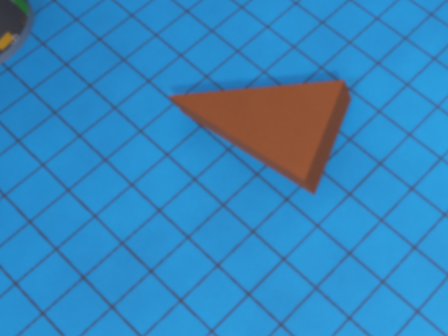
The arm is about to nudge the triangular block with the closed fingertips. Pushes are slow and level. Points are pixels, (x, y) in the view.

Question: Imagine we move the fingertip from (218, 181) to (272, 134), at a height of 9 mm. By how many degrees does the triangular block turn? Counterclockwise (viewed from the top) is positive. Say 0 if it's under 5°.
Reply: 0
